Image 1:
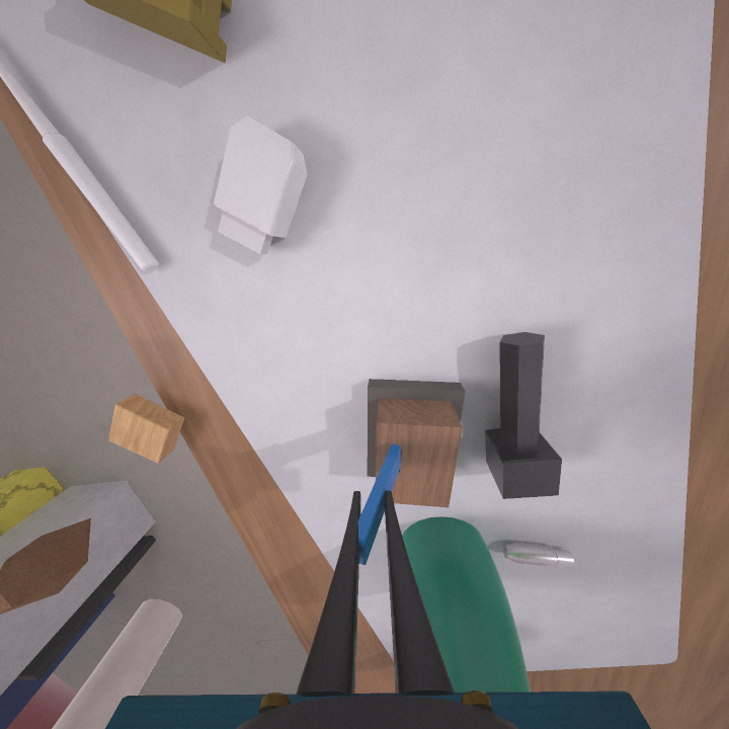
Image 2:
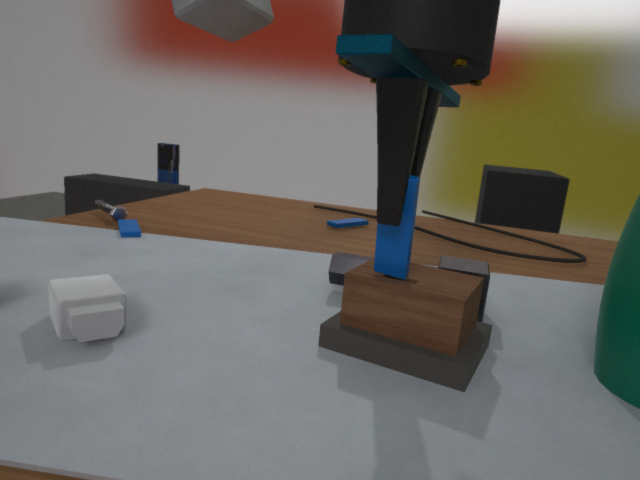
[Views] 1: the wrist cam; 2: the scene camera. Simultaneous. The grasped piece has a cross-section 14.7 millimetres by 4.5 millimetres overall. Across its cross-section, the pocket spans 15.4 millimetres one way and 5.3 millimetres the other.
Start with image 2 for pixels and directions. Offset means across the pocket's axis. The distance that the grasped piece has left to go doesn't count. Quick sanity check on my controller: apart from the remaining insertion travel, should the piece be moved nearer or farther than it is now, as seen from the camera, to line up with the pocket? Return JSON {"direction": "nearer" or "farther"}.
{"direction": "nearer"}
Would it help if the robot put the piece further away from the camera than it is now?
No
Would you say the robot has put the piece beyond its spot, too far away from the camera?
Yes
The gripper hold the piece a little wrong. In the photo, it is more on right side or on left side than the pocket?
Left side
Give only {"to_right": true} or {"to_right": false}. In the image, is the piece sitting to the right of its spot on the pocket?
{"to_right": false}
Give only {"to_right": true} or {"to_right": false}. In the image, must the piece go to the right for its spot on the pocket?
{"to_right": true}
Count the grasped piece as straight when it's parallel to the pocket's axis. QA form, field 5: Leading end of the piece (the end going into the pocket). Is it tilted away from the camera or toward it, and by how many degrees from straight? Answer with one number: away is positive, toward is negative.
17.4°
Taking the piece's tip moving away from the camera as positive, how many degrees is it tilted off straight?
17.4°
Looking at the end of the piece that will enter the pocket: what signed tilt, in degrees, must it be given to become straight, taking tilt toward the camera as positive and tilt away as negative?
17.4°
